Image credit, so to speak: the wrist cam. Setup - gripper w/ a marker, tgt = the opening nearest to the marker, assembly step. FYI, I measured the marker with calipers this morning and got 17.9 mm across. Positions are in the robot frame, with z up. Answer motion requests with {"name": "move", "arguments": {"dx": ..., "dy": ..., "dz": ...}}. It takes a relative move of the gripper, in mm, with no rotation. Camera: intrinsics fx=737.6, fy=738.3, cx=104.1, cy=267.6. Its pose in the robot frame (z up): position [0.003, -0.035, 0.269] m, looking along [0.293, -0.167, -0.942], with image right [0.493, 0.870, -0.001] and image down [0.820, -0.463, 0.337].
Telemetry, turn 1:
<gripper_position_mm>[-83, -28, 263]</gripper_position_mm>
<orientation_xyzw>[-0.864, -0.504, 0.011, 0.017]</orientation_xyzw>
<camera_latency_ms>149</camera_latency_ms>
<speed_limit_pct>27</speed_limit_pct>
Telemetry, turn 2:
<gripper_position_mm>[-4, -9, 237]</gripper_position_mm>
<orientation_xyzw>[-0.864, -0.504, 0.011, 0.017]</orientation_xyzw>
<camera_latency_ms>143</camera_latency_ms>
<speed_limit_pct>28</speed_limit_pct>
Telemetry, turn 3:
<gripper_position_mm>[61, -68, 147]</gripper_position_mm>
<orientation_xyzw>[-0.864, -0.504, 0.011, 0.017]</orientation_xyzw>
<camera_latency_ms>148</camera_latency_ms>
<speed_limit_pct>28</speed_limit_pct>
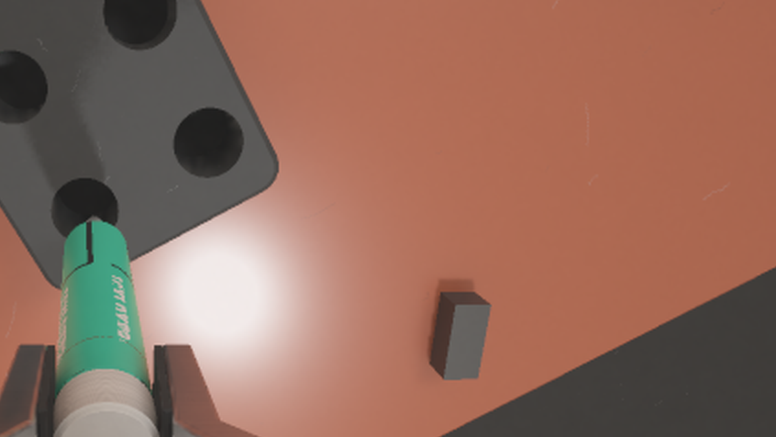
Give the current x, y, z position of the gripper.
[61, -68, 147]
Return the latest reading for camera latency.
148 ms
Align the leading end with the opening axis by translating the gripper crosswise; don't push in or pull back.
{"name": "move", "arguments": {"dx": -3, "dy": -2, "dz": 0}}
